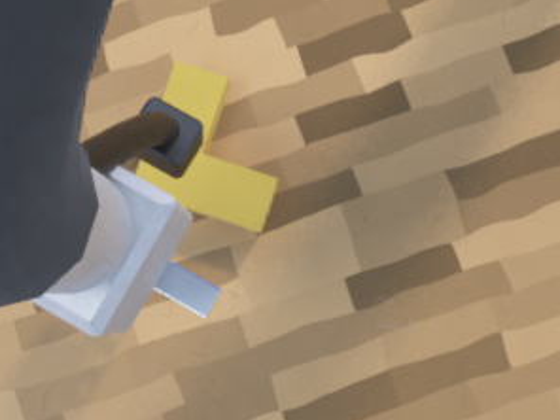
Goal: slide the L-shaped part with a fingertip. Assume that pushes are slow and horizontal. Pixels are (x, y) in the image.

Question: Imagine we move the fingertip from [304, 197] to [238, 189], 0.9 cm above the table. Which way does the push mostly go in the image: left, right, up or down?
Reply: left

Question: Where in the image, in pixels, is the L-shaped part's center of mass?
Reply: [199, 157]

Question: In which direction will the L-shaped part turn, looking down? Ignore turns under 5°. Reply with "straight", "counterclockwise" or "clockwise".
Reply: clockwise
